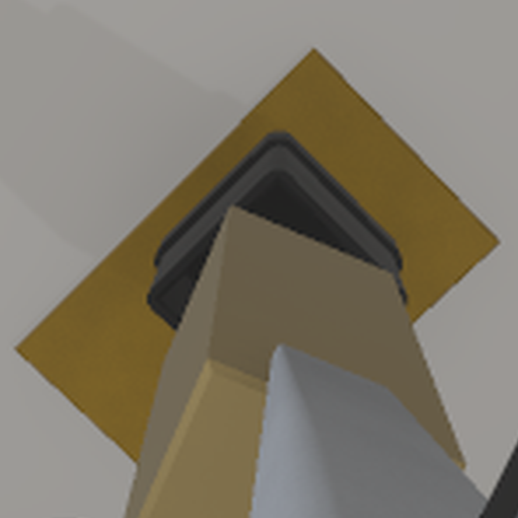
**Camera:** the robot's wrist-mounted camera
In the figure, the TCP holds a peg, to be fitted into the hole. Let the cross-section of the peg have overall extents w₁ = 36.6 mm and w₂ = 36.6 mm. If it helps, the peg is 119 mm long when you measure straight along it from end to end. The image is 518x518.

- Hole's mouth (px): (277, 299)
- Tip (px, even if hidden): (276, 316)
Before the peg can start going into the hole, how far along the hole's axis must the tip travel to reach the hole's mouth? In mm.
Hard to tell from nearly end-on: roughly 0 to 21 mm. A look from the side would help.
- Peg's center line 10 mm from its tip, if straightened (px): (276, 328)
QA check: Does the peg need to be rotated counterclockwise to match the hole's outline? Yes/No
No
